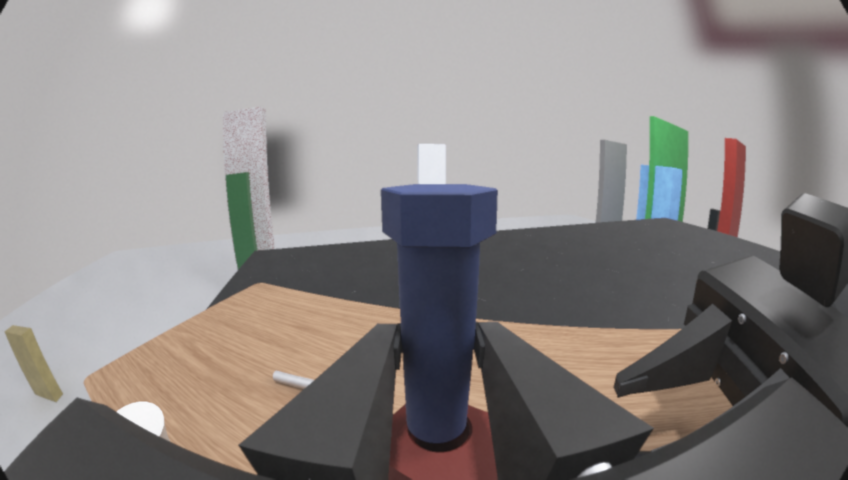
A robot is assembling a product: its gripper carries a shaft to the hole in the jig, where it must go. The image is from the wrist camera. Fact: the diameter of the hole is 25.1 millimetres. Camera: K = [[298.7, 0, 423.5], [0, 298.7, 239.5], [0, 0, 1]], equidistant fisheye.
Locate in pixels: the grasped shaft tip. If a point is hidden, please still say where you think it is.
(436, 423)
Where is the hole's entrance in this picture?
(439, 427)
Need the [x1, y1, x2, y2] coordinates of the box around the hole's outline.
[410, 407, 469, 450]
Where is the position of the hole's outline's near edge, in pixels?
(439, 451)
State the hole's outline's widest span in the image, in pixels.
60 px
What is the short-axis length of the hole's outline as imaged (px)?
43 px
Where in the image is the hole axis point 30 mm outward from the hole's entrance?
(441, 376)
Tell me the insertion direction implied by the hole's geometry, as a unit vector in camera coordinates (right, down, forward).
[0.01, 0.97, 0.26]
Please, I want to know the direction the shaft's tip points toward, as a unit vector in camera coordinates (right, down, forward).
[0.01, 0.97, 0.26]
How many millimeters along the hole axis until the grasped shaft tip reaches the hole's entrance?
2.6 mm
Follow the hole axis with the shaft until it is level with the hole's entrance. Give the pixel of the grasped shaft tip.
(436, 427)
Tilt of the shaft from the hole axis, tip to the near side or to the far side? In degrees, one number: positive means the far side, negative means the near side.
0
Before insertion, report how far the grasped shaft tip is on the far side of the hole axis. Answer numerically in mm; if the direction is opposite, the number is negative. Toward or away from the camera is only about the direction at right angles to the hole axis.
0.5
